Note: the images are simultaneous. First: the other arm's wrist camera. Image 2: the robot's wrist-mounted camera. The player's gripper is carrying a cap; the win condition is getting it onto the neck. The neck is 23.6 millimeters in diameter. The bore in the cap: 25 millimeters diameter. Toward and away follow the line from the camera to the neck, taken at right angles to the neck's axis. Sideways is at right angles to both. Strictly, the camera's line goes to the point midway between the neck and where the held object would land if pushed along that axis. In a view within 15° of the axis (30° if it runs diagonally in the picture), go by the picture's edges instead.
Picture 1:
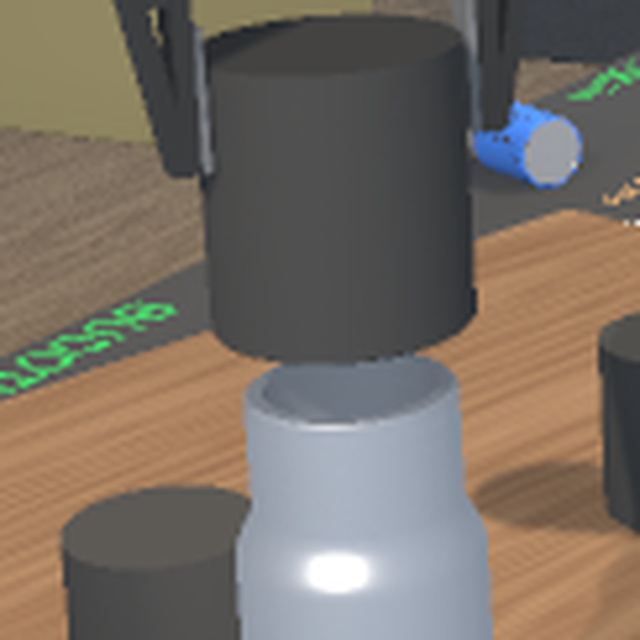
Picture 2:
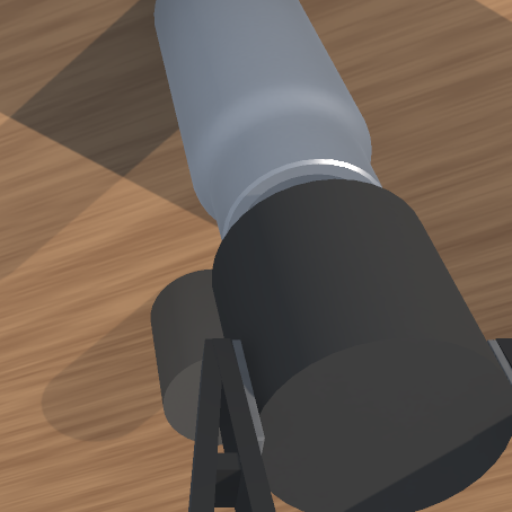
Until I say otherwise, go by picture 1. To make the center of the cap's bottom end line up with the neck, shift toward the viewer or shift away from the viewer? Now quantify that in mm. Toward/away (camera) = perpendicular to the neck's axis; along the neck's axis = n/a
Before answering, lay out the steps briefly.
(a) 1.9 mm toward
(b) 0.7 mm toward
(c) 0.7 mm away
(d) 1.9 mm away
Picture 1: leading end at (344, 319), neck at (350, 385)
Picture 2: leading end at (318, 267), neck at (306, 232)
Let g be the gap along the axis, d the offset away from picture 1's camera, and s the offset to the right in picture 1
s ≈ -0.2 mm
In picture 1 it looks 7.2 mm out along the axis: 0.94 g + 0.35 d = 7.2
In picture 2 it looks -0.3 mm across the axis (right is positive): -0.67 d - 0.74 s = -0.3
Solving: g = 7.4 mm, d = 0.7 mm
Final answer: b
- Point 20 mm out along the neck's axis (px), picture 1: (338, 210)
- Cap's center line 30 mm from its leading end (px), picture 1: (326, 50)
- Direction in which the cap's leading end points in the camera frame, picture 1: [0.05, 0.97, 0.22]
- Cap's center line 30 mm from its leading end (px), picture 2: (379, 430)
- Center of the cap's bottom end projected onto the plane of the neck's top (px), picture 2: (305, 236)
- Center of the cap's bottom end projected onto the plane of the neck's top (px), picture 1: (349, 383)
